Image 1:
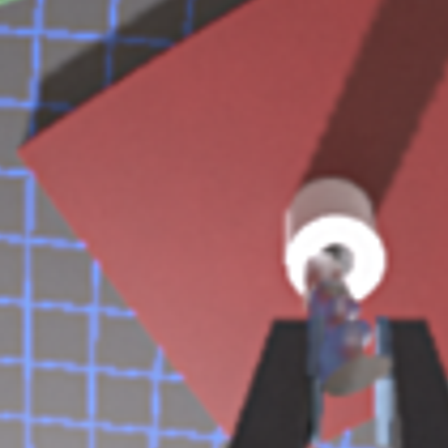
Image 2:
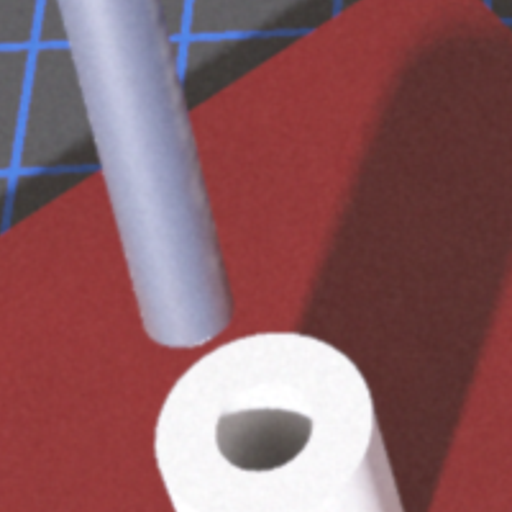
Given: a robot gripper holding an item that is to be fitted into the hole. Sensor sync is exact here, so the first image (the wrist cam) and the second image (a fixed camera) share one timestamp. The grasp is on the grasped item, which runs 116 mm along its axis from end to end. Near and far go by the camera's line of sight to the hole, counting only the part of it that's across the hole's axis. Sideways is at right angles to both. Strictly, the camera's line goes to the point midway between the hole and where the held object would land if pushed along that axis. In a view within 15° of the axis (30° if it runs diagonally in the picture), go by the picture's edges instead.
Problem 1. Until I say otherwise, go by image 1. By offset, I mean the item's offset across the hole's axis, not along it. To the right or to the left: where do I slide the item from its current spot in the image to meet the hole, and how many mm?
To the right, 4 mm
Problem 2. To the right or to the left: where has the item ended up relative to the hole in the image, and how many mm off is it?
To the left, 4 mm
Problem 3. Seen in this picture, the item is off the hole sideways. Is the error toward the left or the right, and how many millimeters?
Toward the left, 4 mm
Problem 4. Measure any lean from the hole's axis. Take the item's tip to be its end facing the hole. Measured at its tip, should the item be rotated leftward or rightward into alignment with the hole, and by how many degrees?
Rightward, 2°
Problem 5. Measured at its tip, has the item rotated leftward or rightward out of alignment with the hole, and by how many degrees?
Leftward, 2°
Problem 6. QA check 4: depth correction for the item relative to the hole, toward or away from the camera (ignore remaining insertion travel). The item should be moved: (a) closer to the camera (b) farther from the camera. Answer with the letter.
b
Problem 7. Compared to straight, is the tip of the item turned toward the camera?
No
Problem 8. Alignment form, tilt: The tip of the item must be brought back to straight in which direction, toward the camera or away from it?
The tip must be brought back 16° toward the camera.
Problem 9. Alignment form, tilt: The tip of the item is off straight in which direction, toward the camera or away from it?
The tip is off straight by 16° away from the camera.
